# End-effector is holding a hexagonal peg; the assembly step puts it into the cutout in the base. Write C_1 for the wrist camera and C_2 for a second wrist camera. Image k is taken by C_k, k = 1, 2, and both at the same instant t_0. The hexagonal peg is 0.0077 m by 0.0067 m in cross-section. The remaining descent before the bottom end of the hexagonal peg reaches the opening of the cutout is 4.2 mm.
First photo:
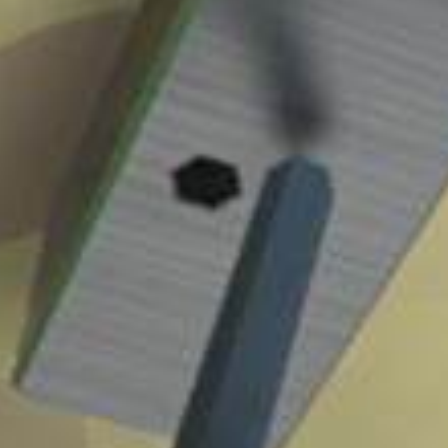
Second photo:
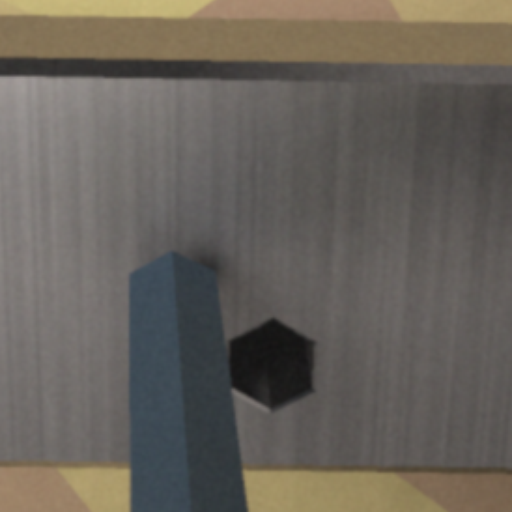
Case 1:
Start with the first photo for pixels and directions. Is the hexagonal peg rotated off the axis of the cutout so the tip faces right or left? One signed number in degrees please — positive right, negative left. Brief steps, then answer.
Tip at [302, 180]
30 mm back along its center line: [232, 402]
If it were straight, that would be at [297, 407]
The difference has a component of 64.6 px left
At about 11.38 px/mm, that's 64.6 / 11.38 = 5.7 mm
Its back end leans asin(5.7 / 30) = 11° that way, so its tip points right
Final answer: 11
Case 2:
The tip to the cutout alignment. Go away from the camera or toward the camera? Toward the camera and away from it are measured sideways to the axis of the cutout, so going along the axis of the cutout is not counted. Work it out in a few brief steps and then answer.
The first photo: tip at [302, 180], cutout at [205, 184]
The second photo: tip at [172, 291], cutout at [271, 366]
Let g be the gap along the axis, d the offset away from the first photo's camera, and s the offset to the right in the first photo
s ≈ 10.1 mm
In the first photo it looks -1.3 mm out along the axis: 0.67 g + 0.75 d - 0.03 s = -1.3
In the second photo it looks -7.1 mm across the axis (right is positive): 0.98 d - 0.22 s = -7.1
Solving: g = 4.1 mm, d = -5.0 mm
Final answer: Away
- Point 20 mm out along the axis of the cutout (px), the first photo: [192, 321]
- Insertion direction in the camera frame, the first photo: [-0.02, -0.56, 0.83]
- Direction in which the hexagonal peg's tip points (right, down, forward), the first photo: [0.17, -0.55, 0.82]
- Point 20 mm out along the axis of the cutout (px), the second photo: [282, 480]
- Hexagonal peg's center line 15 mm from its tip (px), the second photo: [180, 400]
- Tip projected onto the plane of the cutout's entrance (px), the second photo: [174, 274]
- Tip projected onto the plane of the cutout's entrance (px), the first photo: [302, 153]
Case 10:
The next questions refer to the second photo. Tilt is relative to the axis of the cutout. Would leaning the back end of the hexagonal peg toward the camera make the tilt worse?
No
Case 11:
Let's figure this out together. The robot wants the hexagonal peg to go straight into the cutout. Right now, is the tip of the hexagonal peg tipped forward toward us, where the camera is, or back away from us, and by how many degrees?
Forward toward us, 10 degrees.
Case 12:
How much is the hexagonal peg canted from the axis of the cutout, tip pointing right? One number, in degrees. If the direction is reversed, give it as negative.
-4
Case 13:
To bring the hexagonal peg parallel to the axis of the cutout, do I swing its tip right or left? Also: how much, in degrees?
Right, 4°
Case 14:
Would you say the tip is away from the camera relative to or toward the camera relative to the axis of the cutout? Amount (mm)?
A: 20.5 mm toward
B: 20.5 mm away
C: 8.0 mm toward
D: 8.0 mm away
C
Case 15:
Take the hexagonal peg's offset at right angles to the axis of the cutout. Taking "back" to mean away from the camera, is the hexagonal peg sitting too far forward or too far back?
too far forward
